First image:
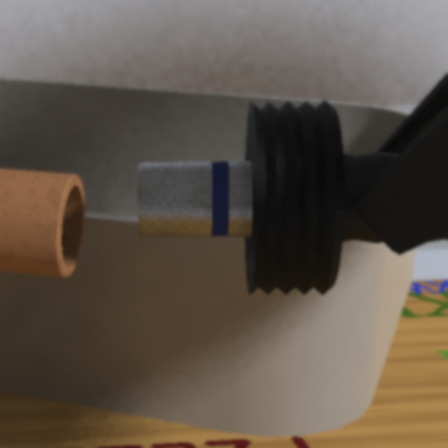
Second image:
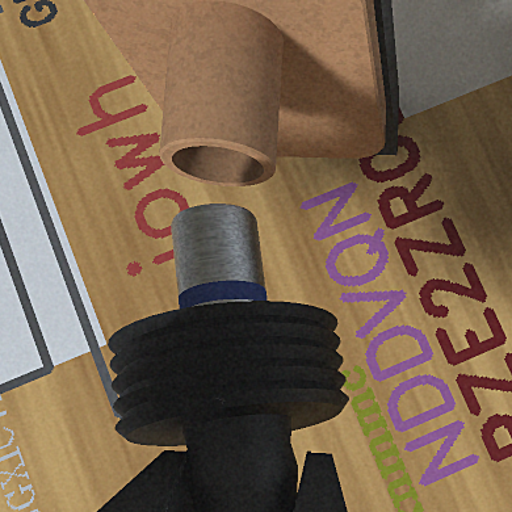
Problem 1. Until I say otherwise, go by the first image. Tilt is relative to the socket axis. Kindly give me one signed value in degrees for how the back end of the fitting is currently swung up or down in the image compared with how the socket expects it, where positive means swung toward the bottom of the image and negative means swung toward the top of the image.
-5°

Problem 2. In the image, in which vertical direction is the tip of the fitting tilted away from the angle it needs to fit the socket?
Down

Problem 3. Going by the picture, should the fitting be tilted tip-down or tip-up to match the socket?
tip-up

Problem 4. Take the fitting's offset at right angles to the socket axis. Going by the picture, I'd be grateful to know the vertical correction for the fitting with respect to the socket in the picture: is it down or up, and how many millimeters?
Down, 5.8 mm

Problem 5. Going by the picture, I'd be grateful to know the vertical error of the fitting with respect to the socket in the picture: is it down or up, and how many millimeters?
Up, 5.8 mm

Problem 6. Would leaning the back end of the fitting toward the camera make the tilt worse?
No
